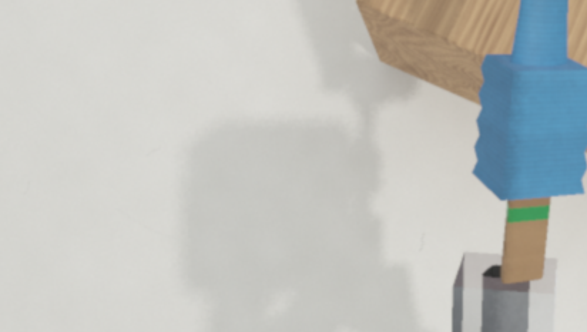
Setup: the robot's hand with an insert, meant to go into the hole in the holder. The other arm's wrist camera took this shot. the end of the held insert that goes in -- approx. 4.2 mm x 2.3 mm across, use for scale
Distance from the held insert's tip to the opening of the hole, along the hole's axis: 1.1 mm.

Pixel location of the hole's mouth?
(507, 271)

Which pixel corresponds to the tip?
(518, 276)

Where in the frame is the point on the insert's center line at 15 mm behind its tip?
(533, 122)

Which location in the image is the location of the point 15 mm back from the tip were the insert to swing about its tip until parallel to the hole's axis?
(523, 122)

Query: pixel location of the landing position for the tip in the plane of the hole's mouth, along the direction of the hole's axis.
(518, 287)

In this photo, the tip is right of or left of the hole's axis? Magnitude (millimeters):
1.1 mm right

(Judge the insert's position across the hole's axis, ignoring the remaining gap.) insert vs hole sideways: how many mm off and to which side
1.1 mm, right

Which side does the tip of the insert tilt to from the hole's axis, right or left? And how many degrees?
3° left

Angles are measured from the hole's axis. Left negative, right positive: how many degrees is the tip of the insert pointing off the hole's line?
-3°

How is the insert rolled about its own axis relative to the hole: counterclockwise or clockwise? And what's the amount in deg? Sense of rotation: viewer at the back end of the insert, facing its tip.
29° counterclockwise

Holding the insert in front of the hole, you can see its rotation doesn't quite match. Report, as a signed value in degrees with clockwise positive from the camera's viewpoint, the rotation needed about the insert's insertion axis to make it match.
+29 degrees

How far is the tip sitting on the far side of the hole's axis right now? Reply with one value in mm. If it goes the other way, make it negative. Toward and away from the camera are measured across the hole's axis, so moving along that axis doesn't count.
-3.1

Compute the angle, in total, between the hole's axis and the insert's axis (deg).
3
